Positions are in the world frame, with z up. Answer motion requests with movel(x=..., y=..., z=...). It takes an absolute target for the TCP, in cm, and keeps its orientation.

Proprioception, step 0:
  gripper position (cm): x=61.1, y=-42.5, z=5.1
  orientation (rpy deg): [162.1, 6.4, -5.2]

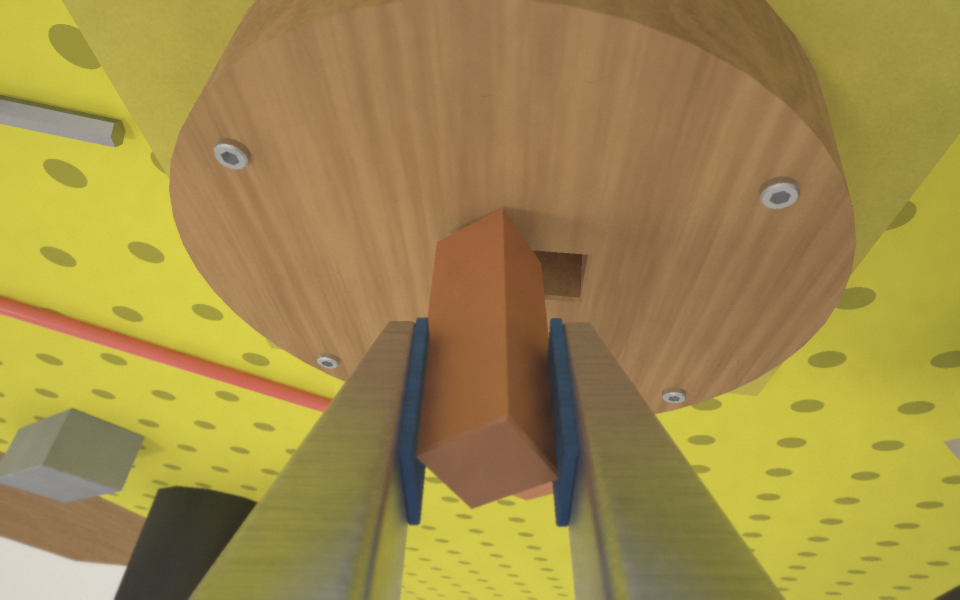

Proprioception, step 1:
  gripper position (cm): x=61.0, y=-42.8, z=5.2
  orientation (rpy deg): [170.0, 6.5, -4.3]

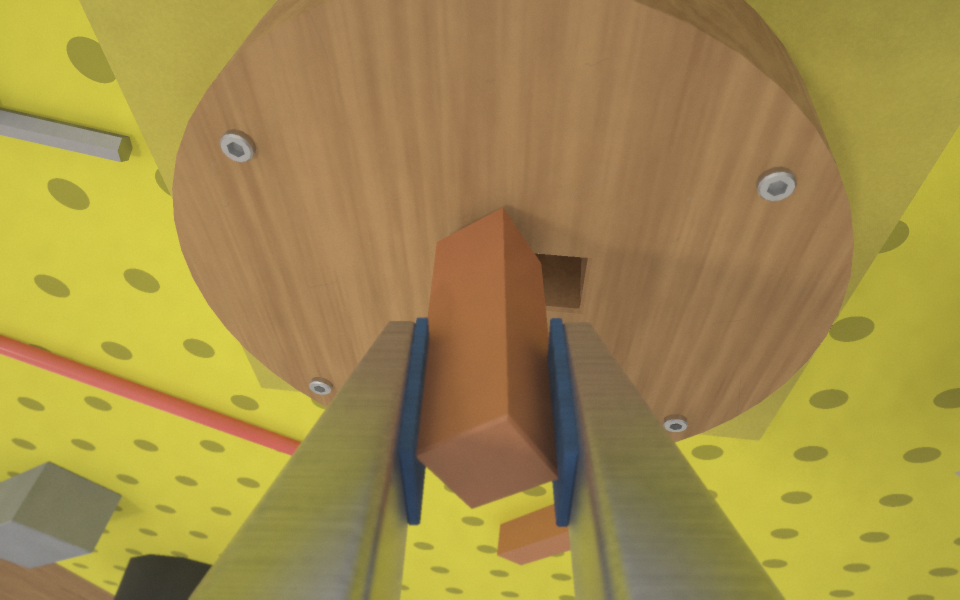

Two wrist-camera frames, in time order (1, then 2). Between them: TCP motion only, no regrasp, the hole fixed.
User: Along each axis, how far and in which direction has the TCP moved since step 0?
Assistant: x=-0.1, y=-0.3, z=0.1
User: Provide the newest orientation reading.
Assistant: [170.0, 6.5, -4.3]
